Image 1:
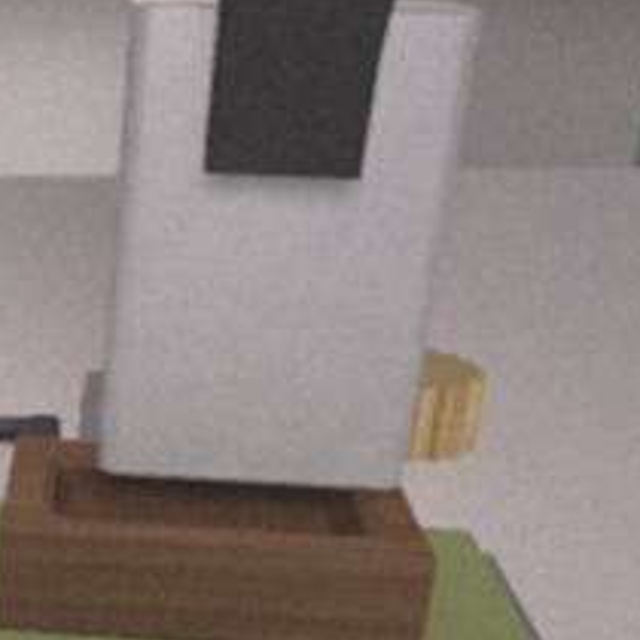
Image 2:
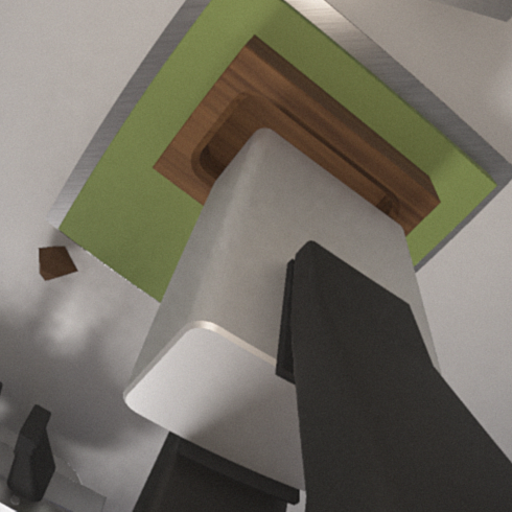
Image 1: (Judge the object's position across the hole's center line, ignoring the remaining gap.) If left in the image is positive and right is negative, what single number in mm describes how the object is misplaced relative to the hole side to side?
-5.4 mm

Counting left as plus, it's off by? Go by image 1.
-5.4 mm
